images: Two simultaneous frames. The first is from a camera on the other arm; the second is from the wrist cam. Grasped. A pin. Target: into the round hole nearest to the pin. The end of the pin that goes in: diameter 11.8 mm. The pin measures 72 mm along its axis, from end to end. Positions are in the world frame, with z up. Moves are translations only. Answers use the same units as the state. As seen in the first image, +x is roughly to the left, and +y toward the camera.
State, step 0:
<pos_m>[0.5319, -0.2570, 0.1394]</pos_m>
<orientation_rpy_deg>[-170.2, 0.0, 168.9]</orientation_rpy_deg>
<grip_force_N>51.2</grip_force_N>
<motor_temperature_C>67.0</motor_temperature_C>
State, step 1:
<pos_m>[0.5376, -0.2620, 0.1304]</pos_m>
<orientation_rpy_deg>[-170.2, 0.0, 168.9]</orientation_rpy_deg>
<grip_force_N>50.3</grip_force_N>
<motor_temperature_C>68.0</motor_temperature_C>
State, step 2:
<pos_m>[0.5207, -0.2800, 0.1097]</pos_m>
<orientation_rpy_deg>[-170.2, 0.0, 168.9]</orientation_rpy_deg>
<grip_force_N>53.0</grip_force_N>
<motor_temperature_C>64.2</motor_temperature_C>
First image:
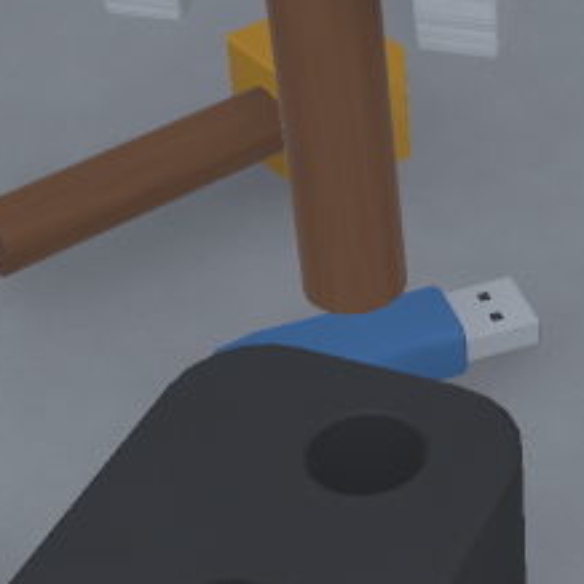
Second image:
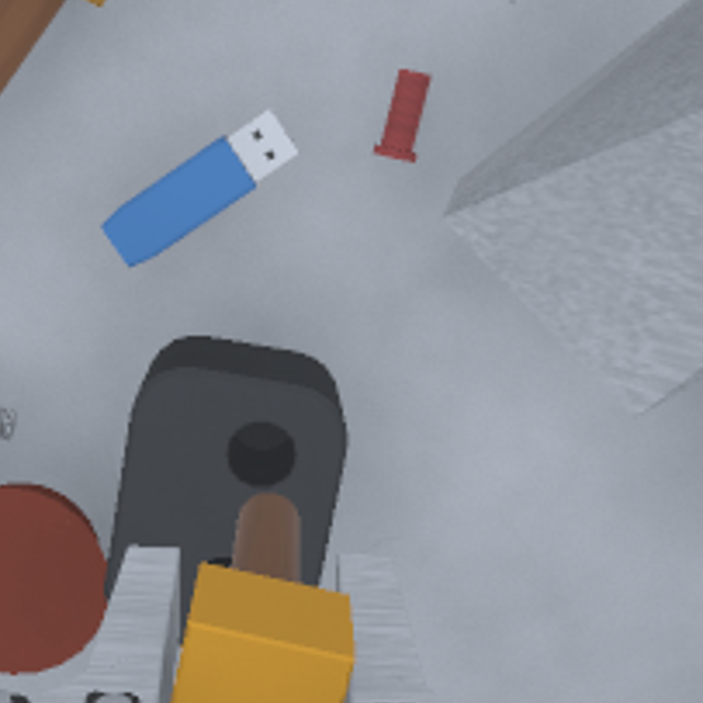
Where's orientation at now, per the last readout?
[-170.2, 0.0, 168.9]

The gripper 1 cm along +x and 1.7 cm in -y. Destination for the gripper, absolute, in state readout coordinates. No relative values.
[0.5307, -0.2970, 0.1097]

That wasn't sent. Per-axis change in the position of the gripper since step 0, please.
[-0.0112, -0.0230, -0.0297]

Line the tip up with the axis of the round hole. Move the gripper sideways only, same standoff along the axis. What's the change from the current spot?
[0.0010, -0.0042, 0.0000]
